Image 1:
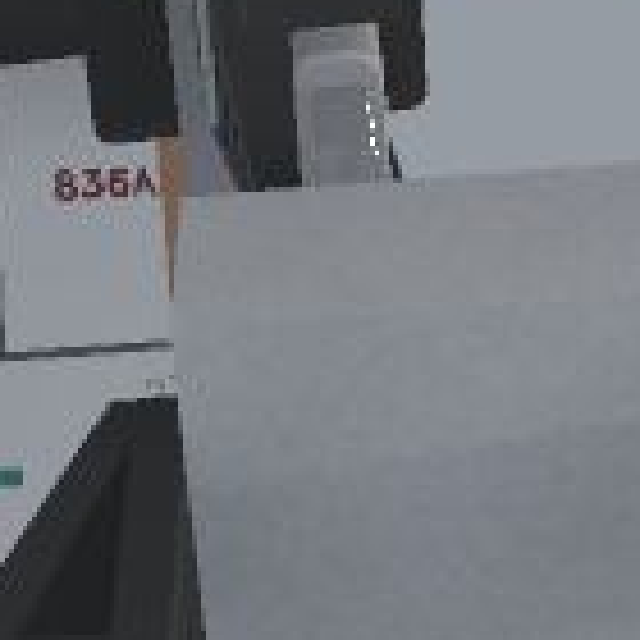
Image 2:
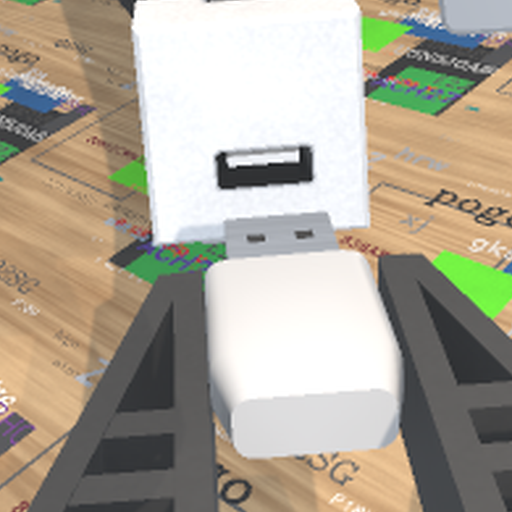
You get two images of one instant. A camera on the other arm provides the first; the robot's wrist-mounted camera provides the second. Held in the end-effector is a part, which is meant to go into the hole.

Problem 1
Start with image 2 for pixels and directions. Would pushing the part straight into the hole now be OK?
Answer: Yes. It's lined up and straight, so guide it straight in.
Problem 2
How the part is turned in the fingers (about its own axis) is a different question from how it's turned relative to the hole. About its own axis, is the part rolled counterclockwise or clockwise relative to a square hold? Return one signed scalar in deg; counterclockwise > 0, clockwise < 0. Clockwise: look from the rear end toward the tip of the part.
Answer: 0
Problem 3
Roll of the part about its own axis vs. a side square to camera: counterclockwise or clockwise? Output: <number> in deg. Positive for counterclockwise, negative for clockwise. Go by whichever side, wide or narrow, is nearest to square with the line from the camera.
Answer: -7
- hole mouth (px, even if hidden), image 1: [365, 372]
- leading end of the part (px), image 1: [351, 226]
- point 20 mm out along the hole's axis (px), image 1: [350, 221]
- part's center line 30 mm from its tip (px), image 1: [335, 63]
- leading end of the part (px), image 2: [276, 232]
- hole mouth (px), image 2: [264, 167]
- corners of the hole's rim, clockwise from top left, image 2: [215, 153], [311, 145], [313, 181], [218, 189]
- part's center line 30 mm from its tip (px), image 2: [307, 383]
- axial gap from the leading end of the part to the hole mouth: 19 mm
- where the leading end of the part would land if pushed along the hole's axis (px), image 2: [263, 167]
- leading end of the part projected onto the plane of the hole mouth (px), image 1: [366, 373]
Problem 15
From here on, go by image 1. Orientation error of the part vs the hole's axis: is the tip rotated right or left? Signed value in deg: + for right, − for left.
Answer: 0
